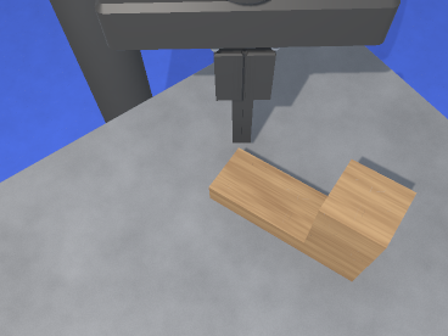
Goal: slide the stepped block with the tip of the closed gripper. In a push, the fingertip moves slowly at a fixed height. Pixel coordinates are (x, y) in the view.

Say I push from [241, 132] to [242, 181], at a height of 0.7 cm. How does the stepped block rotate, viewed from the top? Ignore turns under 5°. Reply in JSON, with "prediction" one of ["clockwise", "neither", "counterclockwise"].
{"prediction": "counterclockwise"}
